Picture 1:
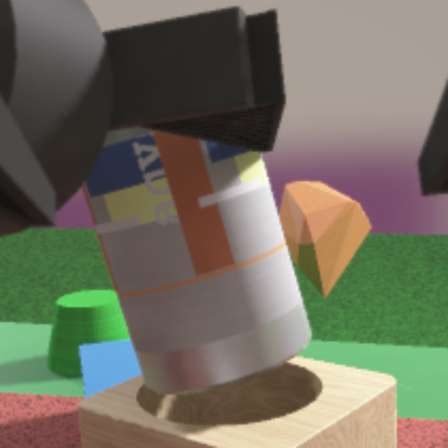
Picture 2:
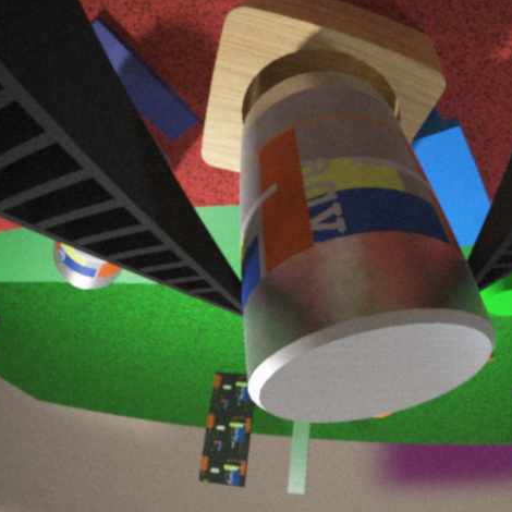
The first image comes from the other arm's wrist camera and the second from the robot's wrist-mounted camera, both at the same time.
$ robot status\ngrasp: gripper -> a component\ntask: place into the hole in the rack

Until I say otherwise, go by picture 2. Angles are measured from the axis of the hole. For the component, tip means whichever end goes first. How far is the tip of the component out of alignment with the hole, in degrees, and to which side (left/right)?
13.4 degrees, left
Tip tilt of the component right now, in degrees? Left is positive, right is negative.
+13.4°
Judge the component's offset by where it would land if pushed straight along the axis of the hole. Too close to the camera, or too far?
Too far.
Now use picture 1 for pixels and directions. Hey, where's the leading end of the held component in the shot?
(229, 362)
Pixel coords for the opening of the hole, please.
(229, 388)
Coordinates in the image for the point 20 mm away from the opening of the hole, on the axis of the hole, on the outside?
(226, 336)
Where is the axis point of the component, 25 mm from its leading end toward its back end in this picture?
(210, 298)
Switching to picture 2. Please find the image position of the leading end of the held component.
(318, 137)
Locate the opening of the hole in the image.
(319, 120)
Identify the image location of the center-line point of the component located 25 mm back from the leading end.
(327, 172)
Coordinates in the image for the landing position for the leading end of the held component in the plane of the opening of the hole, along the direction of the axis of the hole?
(320, 126)
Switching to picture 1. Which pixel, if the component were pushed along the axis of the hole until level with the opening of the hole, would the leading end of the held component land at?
(231, 385)
